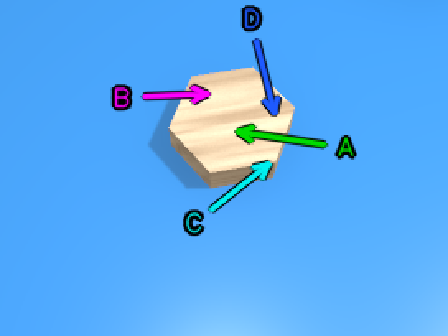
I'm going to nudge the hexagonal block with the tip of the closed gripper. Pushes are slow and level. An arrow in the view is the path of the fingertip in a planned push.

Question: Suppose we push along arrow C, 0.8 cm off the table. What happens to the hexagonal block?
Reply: It slides, and turns counterclockwise by about 35° (seen from above).
